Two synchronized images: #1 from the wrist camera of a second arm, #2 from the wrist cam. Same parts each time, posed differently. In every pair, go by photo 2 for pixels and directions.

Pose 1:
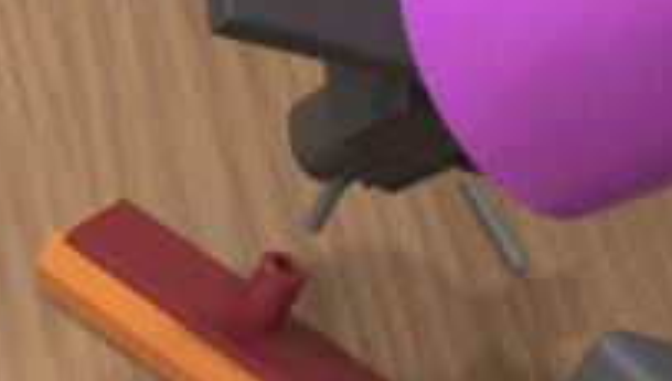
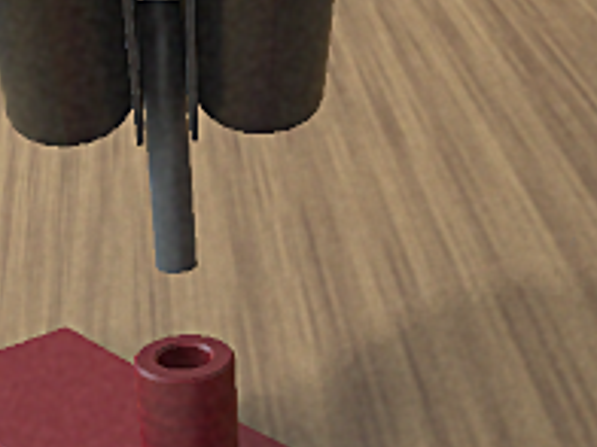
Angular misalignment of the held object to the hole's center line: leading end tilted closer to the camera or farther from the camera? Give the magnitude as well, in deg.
0°
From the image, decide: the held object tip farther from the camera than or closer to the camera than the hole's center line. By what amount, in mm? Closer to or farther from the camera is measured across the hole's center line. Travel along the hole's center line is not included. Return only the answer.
Closer, 1 mm
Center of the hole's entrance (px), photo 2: (183, 355)
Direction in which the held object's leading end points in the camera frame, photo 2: [0.06, 0.98, 0.16]

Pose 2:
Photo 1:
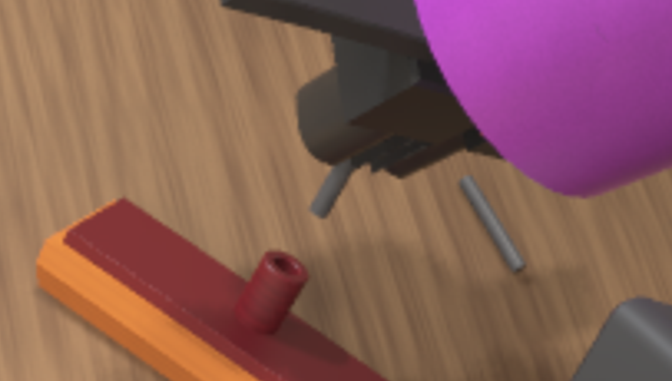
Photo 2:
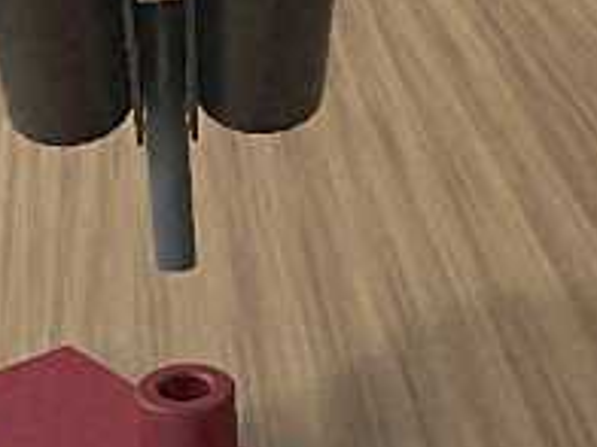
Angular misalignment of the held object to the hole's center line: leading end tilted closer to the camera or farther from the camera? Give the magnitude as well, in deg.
0°
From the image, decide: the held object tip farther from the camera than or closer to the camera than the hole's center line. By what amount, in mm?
0 mm
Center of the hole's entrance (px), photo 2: (185, 385)
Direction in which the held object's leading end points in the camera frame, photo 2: [0.05, 0.98, 0.18]

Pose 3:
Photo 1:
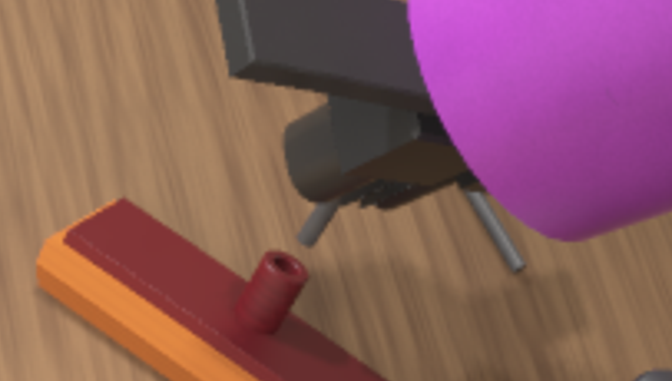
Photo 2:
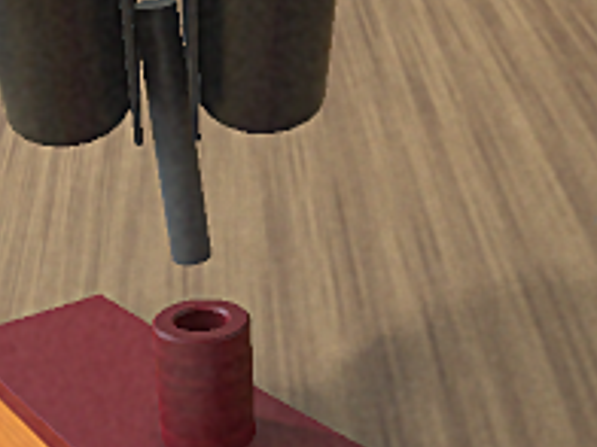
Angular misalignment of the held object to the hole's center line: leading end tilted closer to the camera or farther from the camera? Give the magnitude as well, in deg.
Farther, 7°
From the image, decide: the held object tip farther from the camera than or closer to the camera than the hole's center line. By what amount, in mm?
Closer, 2 mm
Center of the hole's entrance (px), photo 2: (201, 318)
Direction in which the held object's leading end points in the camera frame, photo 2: [0.12, 0.95, 0.30]

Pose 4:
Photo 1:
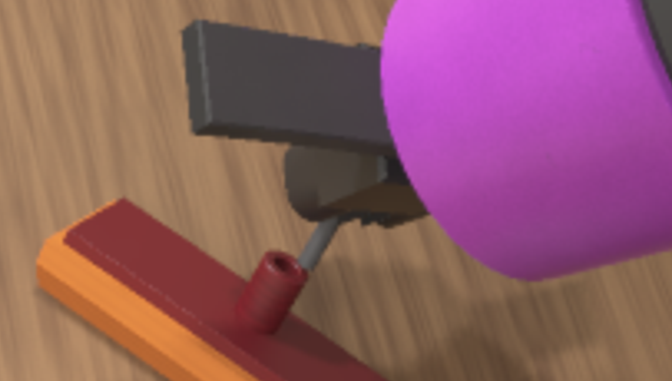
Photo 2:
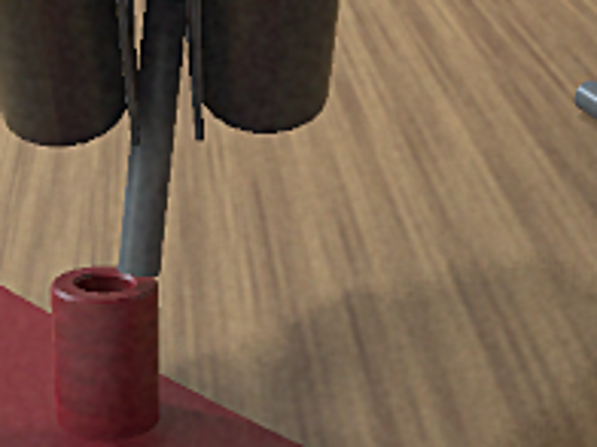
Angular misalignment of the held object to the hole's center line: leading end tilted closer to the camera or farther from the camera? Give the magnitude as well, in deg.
Closer, 7°
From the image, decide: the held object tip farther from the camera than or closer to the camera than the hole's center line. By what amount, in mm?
Closer, 1 mm
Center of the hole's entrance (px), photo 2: (104, 281)
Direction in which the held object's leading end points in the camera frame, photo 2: [-0.11, 0.99, -0.02]
